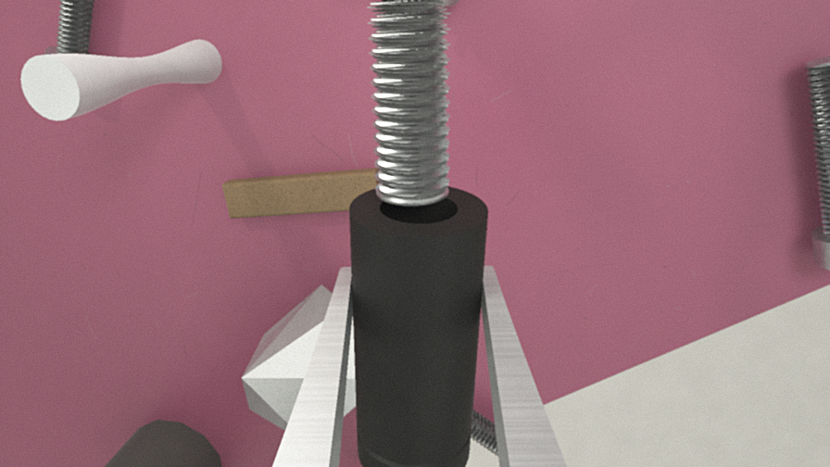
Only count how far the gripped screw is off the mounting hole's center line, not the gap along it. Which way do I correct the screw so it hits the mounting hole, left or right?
right
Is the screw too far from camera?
Yes
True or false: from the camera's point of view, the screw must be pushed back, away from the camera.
False
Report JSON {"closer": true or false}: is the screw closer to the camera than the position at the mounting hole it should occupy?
{"closer": false}
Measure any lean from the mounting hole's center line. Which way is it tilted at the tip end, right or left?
right
